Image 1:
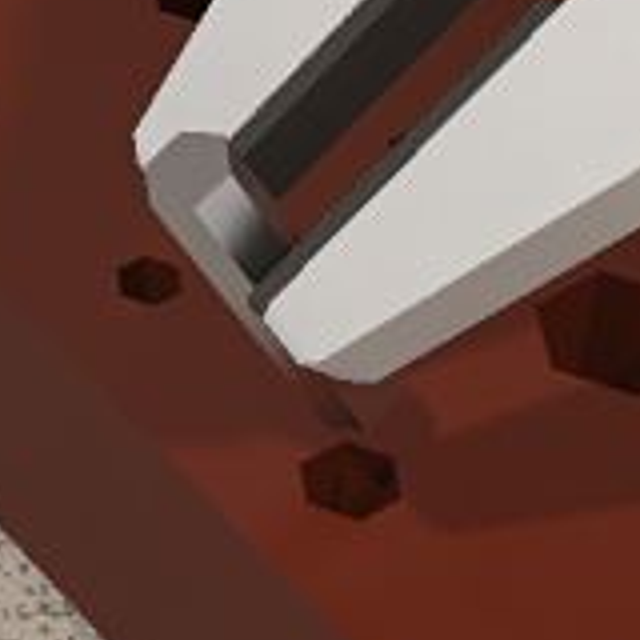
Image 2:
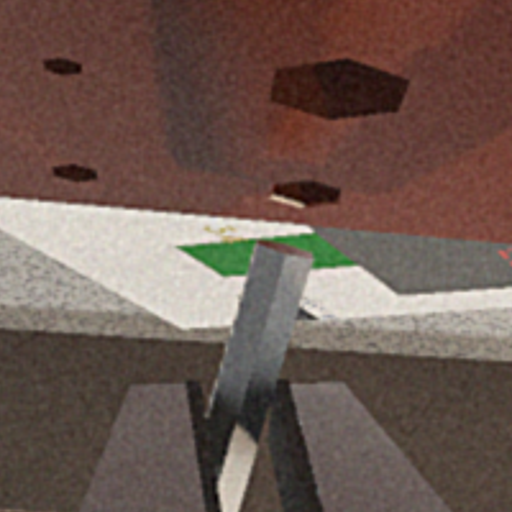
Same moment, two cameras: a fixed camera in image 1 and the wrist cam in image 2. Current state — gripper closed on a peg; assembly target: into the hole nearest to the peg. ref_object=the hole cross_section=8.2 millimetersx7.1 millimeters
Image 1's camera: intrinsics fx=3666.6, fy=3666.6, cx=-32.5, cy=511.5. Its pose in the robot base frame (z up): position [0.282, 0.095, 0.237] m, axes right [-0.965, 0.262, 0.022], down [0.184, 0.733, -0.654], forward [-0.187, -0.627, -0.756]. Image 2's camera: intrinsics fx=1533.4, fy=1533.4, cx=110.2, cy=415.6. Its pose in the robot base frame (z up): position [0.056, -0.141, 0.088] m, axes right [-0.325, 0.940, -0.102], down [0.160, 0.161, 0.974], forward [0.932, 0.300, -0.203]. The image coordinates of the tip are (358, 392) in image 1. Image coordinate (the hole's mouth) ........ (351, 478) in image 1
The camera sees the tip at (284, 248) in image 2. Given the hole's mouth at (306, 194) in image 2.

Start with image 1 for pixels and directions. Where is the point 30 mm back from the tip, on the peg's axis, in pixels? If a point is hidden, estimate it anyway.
(193, 177)
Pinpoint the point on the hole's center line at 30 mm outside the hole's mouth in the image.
(394, 195)
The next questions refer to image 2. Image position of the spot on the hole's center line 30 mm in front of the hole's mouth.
(285, 463)
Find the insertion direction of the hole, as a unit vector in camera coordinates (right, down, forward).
[0.10, -0.97, 0.20]
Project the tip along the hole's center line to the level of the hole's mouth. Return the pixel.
(289, 187)
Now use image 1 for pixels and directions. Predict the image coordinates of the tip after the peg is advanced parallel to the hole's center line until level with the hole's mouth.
(349, 454)
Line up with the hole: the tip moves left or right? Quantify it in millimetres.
0 mm
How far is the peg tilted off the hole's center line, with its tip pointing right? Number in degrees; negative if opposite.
27
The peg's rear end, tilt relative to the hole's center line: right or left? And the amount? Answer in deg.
left, 27°
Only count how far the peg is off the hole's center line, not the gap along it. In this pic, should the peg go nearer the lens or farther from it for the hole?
Nearer
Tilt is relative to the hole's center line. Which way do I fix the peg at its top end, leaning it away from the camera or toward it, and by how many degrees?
Away from the camera, 14°
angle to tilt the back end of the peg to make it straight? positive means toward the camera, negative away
-14°
